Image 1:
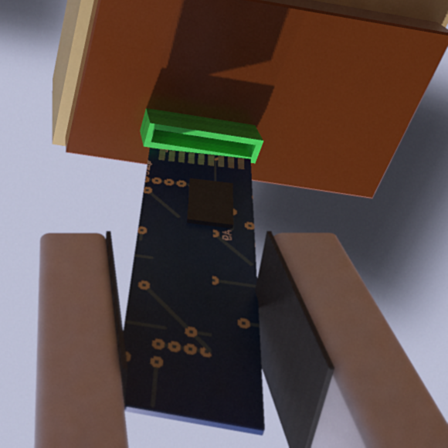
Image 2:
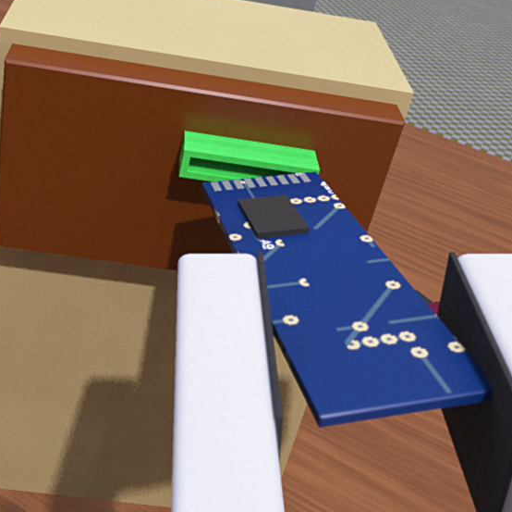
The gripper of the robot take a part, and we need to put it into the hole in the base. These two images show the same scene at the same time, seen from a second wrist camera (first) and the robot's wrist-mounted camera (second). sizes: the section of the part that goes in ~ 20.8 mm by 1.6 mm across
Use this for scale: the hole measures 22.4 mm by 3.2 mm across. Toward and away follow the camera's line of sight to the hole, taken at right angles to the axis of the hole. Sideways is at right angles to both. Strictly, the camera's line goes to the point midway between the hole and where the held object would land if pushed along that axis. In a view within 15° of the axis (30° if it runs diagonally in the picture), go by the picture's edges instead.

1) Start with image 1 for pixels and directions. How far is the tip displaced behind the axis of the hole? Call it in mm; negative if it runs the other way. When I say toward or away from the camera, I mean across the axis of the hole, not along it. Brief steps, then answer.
Image 1: tip at (199, 155), hole at (203, 143)
Image 2: tip at (259, 180), hole at (249, 173)
Let g be the gap along the axis, d the offset away from image 1's camera, and s the offset to the right in image 1
s ≈ -1.7 mm
In image 1 it looks 2.0 mm out along the axis: 0.53 g + 0.85 d + 0.01 s = 2.0
In image 2 it looks 1.5 mm out along the axis: 0.53 g - 0.82 d + 0.24 s = 1.5
Solving: g = 3.7 mm, d = 0.1 mm
Answer: 0.1
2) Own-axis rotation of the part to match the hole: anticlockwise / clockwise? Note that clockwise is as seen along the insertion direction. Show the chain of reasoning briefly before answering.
Across its tip, its midline runs from (149, 149) to (250, 161)
Matched to the hole, that would run from (150, 143) to (247, 167)
So it's rolled about 10° anticlockwise
Answer: clockwise
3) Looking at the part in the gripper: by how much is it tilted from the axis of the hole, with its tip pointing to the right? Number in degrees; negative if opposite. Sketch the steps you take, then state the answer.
Tip at (199, 155)
50 mm back along its center line: (189, 356)
If it were straight, that would be at (264, 332)
The difference has a component of 79.5 px to the left
At about 6.82 px/mm, that's 79.5 / 6.82 = 11.7 mm
Its rear end leans asin(11.7 / 50) = 14° that way, so its tip points to the right
Answer: 14
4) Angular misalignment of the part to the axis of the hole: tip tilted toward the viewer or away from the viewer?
toward
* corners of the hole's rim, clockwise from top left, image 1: (154, 129), (255, 145), (251, 157), (150, 142)
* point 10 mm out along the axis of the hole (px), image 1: (213, 168)
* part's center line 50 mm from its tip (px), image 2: (372, 350)
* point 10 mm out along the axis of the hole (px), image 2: (252, 204)
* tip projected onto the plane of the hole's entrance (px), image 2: (257, 169)
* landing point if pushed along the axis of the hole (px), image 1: (195, 146)
